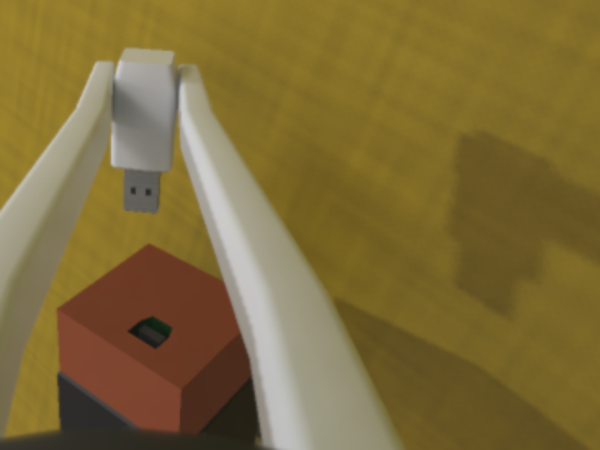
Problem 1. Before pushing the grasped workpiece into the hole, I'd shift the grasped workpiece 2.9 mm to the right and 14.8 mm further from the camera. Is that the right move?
Not yet. That move goes the wrong way. Twist the grasped workpiece 33° clockwise, as seen from its rear end. Move the grasped workpiece 2.9 mm to the right and 14.8 mm nearer to the camera. Then slide it straight in.
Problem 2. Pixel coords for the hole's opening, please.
(152, 330)
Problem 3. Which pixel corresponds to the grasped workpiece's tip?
(142, 204)
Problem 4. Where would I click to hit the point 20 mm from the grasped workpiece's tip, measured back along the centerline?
(144, 128)
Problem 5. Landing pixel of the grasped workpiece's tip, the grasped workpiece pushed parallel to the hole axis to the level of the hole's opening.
(141, 288)
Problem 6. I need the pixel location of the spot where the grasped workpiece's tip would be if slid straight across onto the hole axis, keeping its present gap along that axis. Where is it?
(154, 242)
